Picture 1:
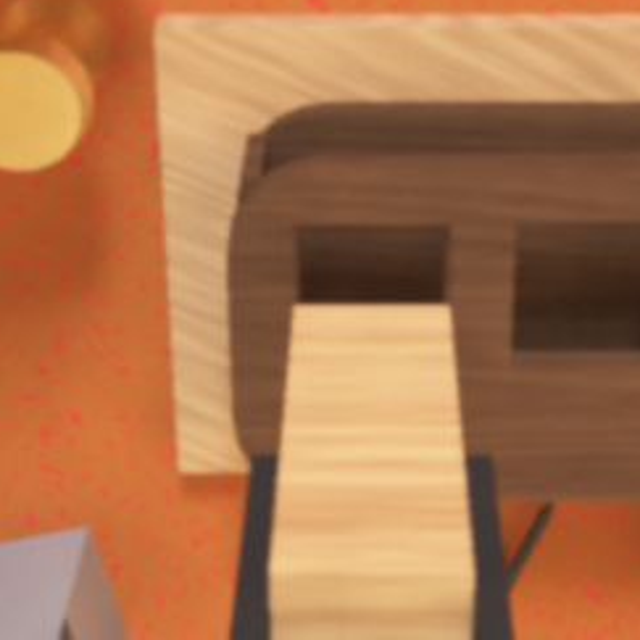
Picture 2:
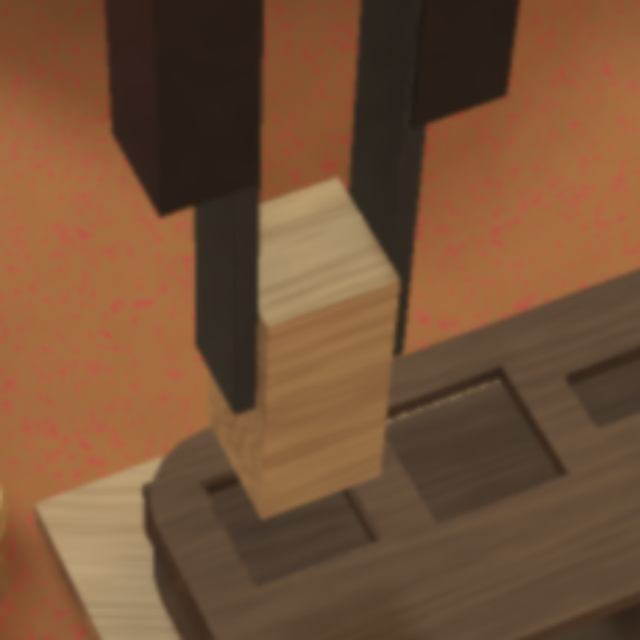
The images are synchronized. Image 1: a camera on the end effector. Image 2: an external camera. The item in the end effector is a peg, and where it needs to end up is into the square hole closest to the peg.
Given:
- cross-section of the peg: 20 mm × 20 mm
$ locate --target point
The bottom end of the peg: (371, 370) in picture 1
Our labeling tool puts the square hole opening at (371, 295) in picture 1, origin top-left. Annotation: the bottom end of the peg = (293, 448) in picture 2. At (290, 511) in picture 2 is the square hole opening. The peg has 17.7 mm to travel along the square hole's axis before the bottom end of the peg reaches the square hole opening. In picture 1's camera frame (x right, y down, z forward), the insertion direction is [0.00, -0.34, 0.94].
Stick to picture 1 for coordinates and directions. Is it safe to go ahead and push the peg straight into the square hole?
Yes. It's lined up and straight, so guide it straight in.
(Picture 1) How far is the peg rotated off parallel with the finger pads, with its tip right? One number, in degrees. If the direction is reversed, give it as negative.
0
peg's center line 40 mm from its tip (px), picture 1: (371, 600)
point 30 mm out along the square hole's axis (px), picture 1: (371, 428)
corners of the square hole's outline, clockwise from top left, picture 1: (297, 230), (446, 230), (443, 357), (299, 357)
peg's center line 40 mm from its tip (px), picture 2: (301, 283)
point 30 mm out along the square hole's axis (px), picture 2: (295, 398)
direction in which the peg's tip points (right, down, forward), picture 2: [0.02, 0.48, 0.88]
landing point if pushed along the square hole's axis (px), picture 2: (291, 512)
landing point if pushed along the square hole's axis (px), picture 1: (371, 296)
